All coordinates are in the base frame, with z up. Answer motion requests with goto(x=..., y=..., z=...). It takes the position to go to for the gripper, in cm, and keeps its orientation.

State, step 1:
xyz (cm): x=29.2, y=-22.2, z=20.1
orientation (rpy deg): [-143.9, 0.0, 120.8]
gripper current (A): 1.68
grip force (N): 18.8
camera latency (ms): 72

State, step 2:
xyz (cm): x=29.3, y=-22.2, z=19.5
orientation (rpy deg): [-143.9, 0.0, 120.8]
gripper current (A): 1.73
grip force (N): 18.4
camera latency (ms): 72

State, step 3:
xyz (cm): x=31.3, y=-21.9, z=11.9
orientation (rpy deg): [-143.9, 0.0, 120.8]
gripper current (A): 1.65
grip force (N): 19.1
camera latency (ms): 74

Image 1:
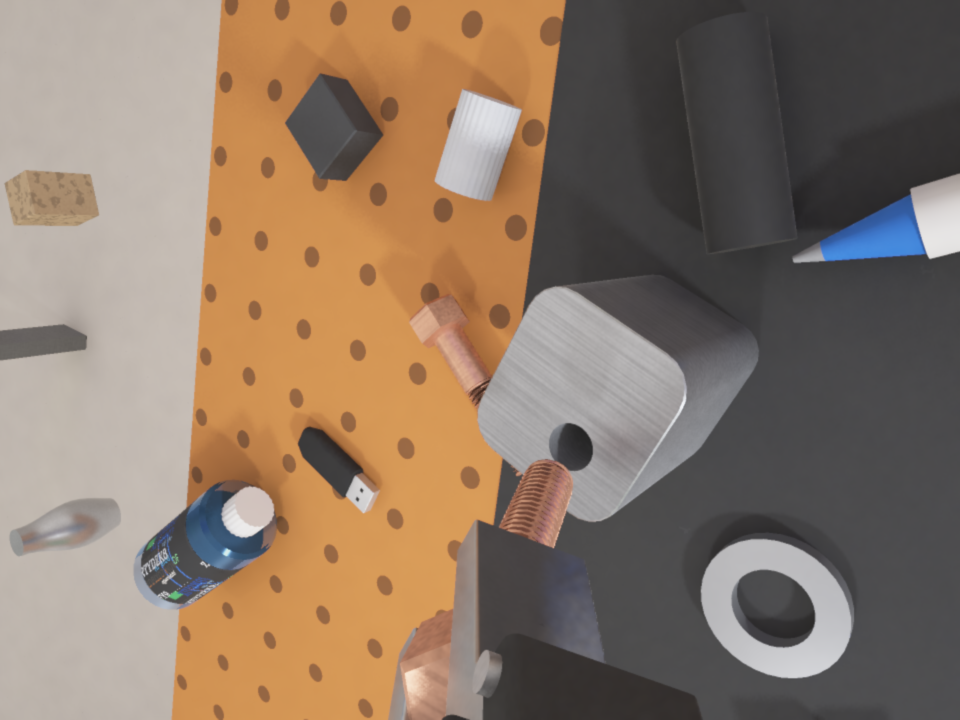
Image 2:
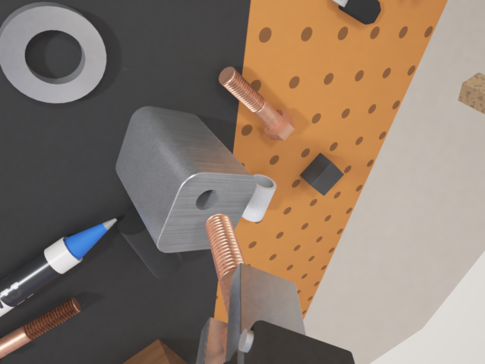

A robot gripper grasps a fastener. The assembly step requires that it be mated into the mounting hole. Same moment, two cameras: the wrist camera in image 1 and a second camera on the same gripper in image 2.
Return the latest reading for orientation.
[-143.9, 0.0, 120.8]
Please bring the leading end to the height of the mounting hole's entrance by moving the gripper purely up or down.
goto(x=31.3, y=-21.9, z=10.1)
